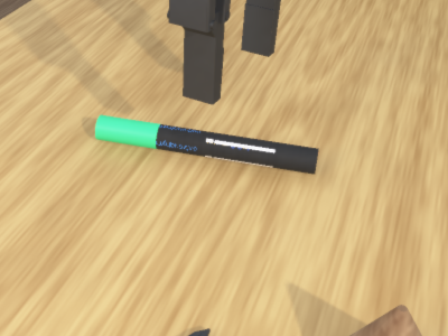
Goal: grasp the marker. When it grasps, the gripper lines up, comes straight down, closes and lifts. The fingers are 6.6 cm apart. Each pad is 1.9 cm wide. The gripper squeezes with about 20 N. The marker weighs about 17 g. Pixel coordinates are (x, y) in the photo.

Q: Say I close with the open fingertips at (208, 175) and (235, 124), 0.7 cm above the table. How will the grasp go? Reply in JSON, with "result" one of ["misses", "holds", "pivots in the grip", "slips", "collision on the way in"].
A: {"result": "holds"}
